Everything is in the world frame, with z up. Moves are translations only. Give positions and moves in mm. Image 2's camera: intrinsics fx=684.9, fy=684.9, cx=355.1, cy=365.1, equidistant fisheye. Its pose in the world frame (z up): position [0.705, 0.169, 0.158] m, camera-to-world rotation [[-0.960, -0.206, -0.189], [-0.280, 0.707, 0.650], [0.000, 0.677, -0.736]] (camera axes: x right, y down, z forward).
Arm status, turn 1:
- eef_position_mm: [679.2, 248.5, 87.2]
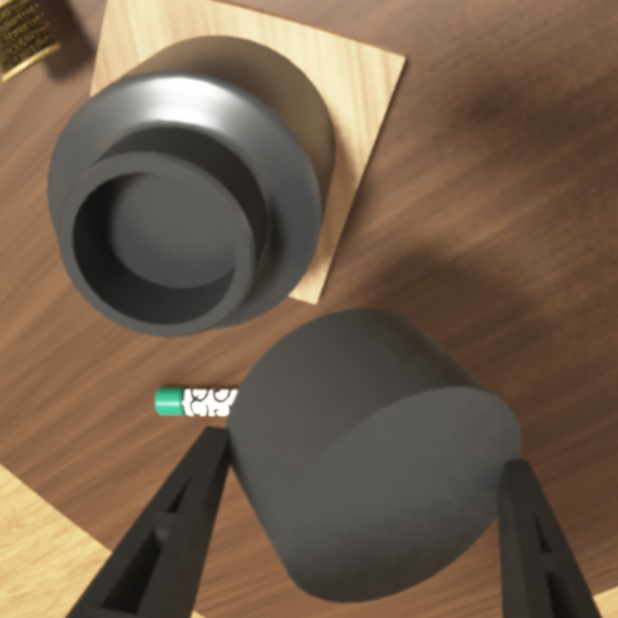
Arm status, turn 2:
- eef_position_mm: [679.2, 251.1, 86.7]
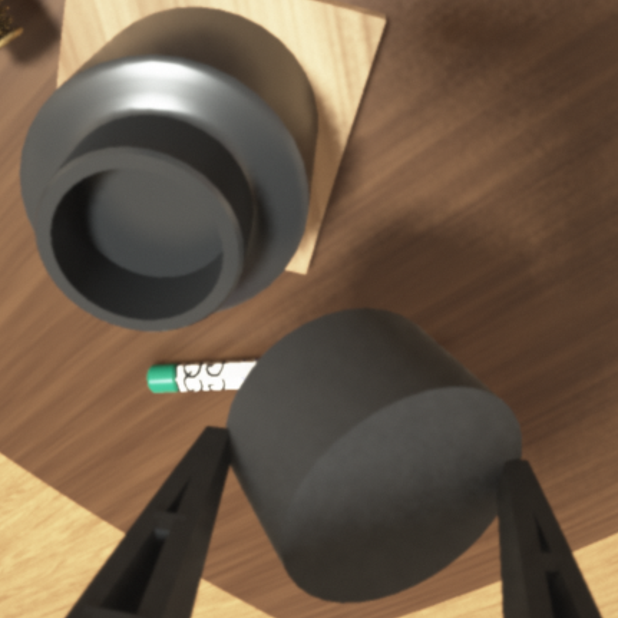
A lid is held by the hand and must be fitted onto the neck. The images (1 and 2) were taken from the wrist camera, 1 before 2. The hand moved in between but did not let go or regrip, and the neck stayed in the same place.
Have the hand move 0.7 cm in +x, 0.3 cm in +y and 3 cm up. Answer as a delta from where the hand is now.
[7.0, 3.0, 30.0]
